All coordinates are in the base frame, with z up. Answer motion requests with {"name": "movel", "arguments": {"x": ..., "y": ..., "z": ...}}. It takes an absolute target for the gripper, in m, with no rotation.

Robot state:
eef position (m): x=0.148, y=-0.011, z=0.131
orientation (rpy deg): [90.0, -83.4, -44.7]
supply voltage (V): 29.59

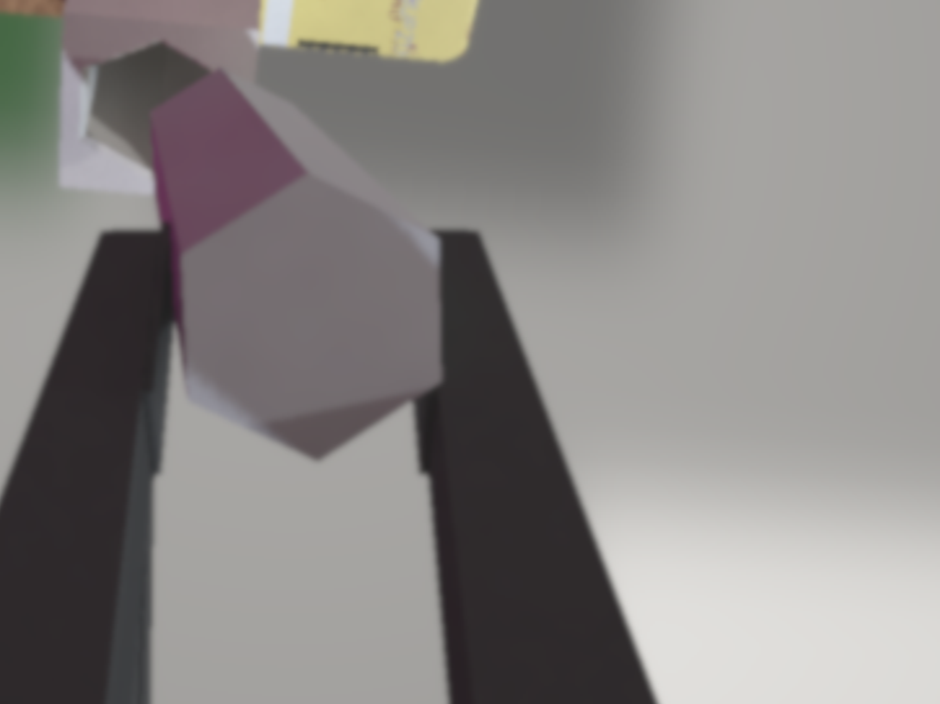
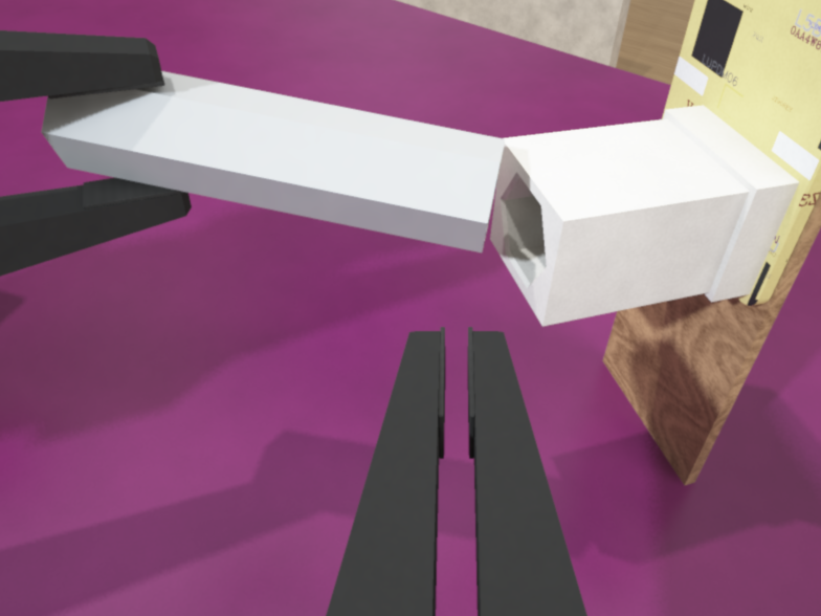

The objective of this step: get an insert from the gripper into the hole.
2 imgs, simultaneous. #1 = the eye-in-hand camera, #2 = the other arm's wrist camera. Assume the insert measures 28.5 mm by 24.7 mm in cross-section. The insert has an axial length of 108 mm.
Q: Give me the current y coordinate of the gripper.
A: -0.011 m
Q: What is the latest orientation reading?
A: [90.0, -83.4, -44.7]
